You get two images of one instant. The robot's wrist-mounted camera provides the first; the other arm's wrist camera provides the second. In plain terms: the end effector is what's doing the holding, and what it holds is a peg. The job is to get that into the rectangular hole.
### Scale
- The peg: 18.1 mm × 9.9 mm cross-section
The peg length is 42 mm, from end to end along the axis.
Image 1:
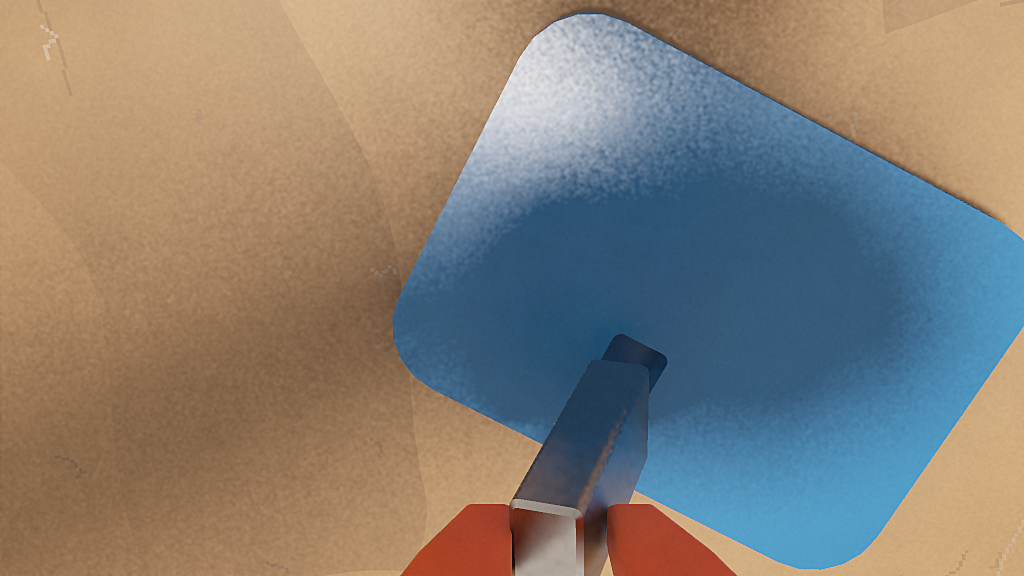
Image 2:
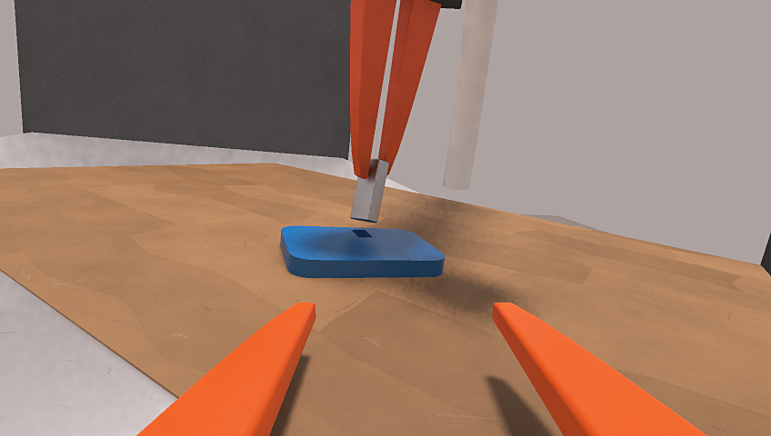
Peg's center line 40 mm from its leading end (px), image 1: (548, 558)
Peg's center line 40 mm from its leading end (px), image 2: (375, 162)
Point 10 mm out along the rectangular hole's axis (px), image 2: (363, 219)
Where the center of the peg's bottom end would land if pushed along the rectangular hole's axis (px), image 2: (362, 233)
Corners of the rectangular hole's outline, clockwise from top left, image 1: (617, 330), (670, 358), (618, 446), (565, 420)
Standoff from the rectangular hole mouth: 9 mm
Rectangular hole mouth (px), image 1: (617, 389)
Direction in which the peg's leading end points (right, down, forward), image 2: [-0.19, 0.98, -0.07]

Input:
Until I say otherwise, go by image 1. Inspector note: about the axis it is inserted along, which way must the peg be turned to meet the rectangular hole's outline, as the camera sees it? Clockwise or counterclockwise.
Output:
clockwise
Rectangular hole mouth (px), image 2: (362, 233)

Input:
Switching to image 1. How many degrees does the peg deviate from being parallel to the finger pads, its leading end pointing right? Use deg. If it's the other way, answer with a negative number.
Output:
+18

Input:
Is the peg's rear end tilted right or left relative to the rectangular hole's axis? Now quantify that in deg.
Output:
Left, 16°

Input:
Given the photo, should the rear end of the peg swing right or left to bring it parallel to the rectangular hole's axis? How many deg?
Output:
Right, 16°
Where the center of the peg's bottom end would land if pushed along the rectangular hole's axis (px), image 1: (617, 389)
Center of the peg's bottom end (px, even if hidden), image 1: (619, 409)
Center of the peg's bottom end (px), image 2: (363, 220)
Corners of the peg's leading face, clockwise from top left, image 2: (350, 218), (367, 221), (376, 223), (359, 220)

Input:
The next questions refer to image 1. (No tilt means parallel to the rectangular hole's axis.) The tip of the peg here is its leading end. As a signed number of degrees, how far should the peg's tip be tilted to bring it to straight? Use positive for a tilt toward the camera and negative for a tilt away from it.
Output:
-6°

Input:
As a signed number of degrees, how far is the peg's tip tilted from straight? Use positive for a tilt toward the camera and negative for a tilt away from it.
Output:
+6°
